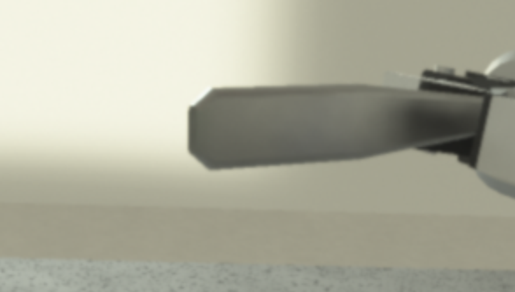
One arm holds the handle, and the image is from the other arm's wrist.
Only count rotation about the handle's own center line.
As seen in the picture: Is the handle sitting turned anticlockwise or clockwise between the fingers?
anticlockwise

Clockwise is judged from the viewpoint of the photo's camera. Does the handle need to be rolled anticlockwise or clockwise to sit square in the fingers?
clockwise
